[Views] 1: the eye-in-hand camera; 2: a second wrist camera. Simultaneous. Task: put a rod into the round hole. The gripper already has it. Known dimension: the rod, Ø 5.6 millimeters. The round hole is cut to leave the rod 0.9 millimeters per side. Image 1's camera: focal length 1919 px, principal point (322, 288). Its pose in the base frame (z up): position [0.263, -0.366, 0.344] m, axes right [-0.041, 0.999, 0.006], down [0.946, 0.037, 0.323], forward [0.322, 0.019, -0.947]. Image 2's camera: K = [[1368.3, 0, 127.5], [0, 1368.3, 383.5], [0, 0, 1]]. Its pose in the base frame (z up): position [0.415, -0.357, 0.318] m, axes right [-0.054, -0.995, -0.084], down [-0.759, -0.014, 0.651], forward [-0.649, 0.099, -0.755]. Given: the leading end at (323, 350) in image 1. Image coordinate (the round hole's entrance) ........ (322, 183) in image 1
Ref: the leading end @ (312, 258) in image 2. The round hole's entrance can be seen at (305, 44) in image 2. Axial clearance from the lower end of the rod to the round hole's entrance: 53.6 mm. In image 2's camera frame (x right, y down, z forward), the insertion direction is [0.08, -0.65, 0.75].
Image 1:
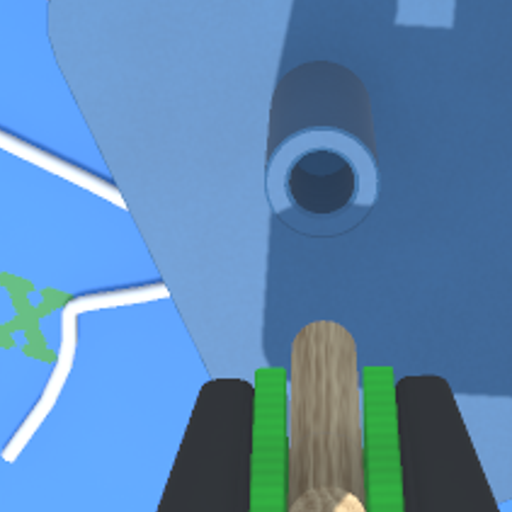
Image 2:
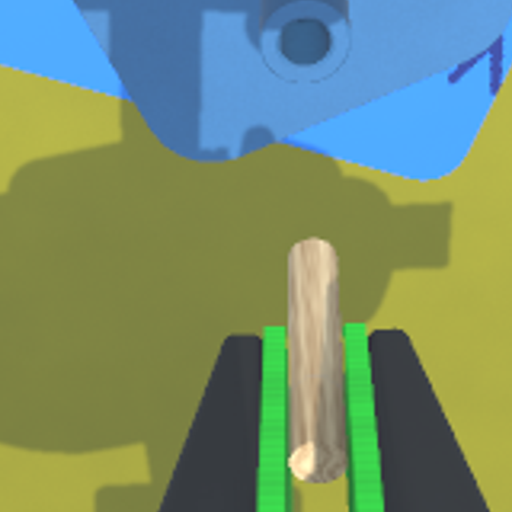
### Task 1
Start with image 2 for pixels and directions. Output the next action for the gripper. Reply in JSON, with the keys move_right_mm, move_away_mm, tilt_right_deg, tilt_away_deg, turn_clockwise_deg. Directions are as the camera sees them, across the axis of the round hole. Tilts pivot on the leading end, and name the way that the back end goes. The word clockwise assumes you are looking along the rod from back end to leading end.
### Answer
{"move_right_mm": -0.1, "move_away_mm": 0.0, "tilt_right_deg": 0, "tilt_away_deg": 0, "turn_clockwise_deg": 0}
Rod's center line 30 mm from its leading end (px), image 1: (326, 498)
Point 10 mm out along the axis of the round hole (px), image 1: (322, 208)
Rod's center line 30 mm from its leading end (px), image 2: (317, 434)
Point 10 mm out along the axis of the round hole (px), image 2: (306, 77)
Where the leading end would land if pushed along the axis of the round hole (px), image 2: (306, 43)
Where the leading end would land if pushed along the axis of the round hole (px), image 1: (320, 184)
